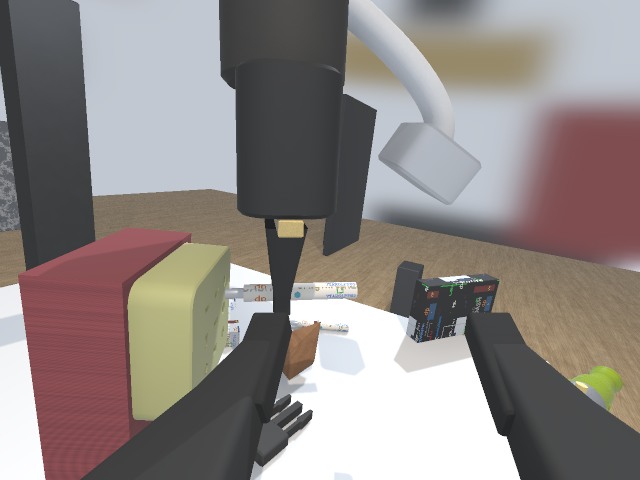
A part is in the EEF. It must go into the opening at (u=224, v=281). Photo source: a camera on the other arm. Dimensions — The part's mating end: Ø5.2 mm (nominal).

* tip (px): (225, 293)
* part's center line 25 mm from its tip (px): (276, 292)
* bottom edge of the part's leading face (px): (225, 298)
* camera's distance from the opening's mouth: 17.3 cm
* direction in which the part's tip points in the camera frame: [-0.98, 0.00, -0.18]
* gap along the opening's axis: 1.3 mm
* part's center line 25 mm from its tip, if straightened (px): (275, 297)
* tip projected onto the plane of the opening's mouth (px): (222, 293)
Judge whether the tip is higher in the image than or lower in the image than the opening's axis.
lower
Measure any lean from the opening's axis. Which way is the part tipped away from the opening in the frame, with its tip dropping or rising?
dropping
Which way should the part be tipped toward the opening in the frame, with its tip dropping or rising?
rising
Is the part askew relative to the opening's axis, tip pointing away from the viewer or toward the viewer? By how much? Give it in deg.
6° toward
